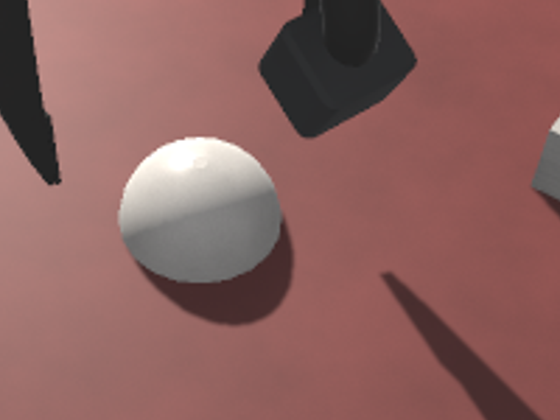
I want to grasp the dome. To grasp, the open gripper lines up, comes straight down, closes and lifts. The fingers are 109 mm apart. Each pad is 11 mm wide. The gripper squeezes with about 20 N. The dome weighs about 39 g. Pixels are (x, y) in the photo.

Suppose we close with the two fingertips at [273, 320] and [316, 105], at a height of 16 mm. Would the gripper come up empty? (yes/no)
yes
